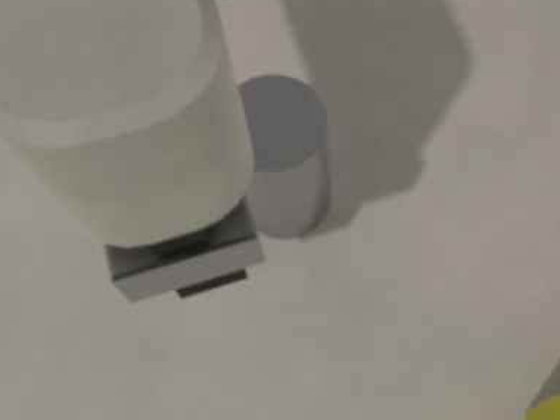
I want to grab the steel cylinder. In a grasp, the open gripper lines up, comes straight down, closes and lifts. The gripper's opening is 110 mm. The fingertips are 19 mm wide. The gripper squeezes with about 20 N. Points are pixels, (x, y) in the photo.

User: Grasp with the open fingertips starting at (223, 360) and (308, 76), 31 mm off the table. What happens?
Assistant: It's held firmly, and lifts cleanly.
